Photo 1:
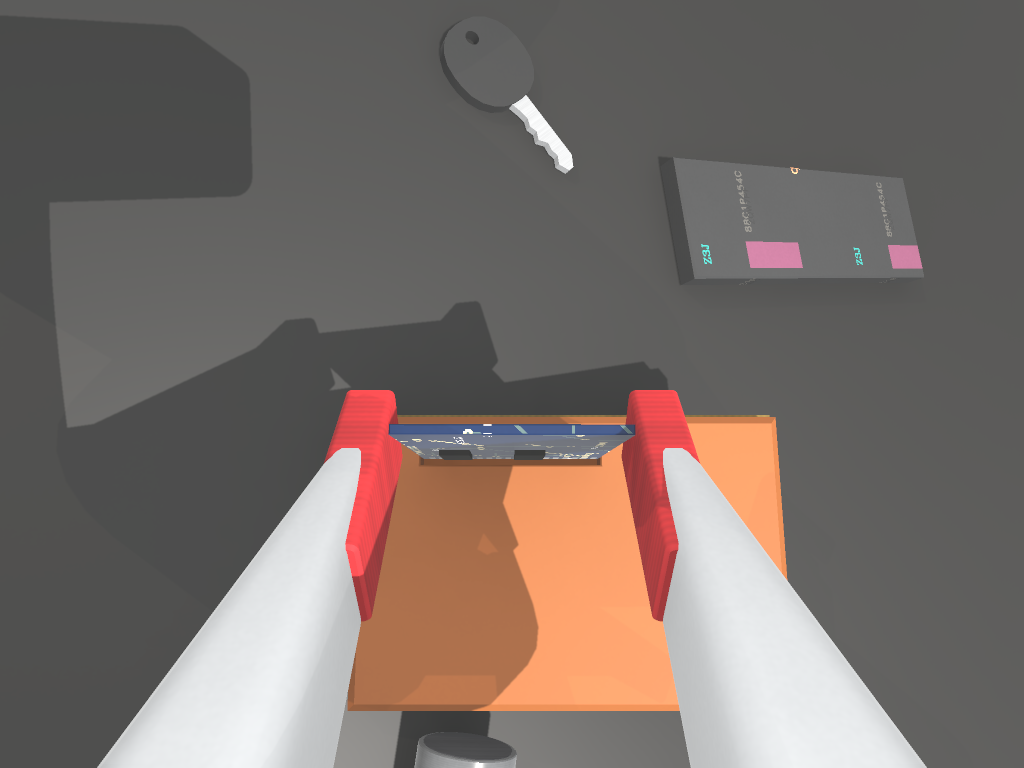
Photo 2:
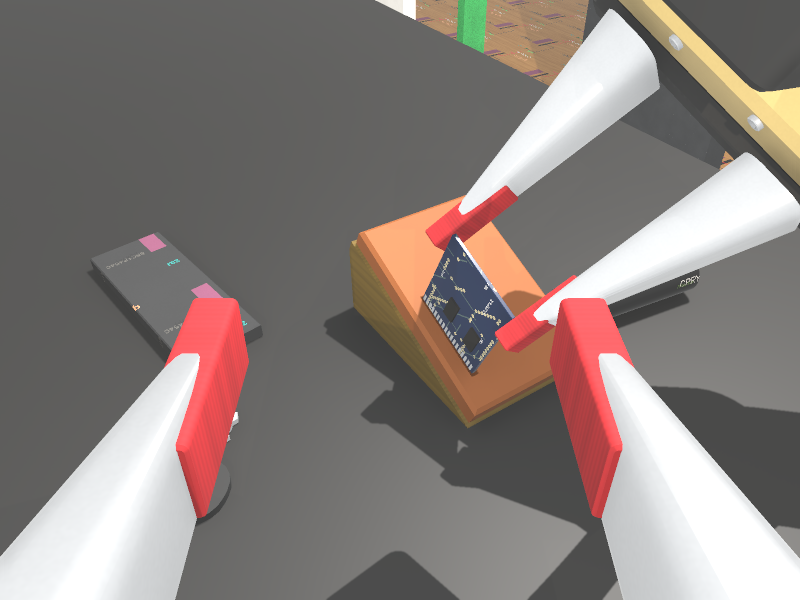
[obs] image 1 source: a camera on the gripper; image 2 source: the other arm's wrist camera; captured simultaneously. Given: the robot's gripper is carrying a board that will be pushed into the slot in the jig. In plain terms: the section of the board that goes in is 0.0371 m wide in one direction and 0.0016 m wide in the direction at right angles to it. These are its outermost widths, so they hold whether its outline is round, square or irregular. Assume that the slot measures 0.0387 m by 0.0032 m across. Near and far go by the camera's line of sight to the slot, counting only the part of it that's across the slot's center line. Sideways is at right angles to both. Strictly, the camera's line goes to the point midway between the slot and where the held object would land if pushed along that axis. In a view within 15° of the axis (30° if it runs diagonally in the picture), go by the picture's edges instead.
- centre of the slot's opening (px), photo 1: (510, 457)
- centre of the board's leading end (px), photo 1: (510, 455)
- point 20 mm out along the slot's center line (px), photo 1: (510, 448)
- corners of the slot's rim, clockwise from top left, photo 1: (420, 450), (600, 450), (600, 465), (420, 464)
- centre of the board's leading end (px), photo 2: (448, 334)
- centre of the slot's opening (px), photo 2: (448, 334)
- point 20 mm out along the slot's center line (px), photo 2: (463, 310)
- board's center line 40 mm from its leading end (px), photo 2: (479, 282)
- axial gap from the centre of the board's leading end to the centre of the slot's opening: 0 mm
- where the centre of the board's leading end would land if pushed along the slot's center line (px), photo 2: (447, 334)
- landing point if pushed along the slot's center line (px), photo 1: (510, 455)

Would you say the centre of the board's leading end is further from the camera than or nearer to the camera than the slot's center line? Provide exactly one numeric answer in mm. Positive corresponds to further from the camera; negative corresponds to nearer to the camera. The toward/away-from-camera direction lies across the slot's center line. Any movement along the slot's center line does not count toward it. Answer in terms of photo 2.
0

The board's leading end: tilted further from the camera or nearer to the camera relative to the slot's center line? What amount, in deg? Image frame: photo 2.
0.0°
